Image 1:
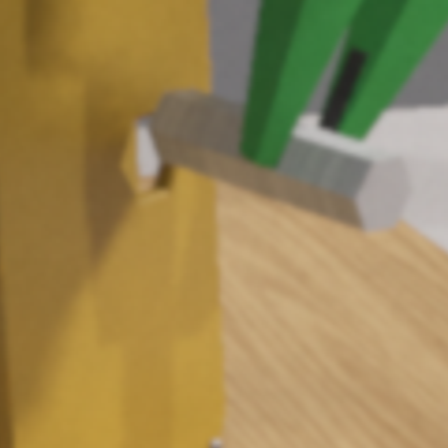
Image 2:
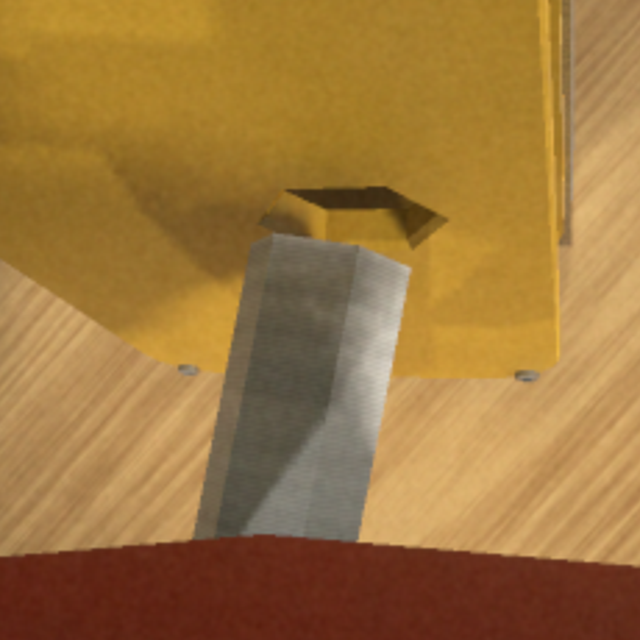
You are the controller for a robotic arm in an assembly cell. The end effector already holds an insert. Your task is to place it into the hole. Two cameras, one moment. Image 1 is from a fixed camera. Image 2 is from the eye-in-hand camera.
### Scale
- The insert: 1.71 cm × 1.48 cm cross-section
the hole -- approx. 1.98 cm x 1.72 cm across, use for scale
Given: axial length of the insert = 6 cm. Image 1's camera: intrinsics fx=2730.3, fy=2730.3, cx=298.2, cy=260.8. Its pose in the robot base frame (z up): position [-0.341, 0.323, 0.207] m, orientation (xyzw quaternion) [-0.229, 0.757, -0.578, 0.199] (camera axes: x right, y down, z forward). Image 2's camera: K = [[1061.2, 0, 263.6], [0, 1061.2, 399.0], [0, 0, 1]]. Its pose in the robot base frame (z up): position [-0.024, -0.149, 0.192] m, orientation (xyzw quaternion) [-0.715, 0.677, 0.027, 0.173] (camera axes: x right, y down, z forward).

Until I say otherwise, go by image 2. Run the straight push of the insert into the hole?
Not yet. Tilt the insert's tail end 7 degrees right and 9 degrees to the near side, pivoting on its leading end. Turn it 4 degrees counterclockwise, as seen from its tail end. Shift the insert 2.0 mm right and 7.5 mm to the far side. Then guide it straight in.
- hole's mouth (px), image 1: (153, 156)
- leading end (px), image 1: (175, 124)
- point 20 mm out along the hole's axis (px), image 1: (227, 165)
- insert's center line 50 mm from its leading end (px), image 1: (346, 181)
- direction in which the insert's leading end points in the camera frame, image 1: [-0.72, -0.26, 0.64]
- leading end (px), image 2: (329, 255)
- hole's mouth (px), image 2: (350, 222)
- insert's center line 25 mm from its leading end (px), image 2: (282, 492)
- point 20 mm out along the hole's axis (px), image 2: (338, 397)
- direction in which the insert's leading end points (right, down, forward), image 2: [0.19, -0.98, 0.04]
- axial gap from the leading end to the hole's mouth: 6.7 mm
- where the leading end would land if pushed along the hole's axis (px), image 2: (334, 194)
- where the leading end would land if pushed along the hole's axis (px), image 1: (150, 121)

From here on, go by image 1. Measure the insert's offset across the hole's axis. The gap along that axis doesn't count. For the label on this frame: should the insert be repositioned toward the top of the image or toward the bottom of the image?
Bottom

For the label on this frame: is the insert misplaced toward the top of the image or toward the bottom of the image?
Top
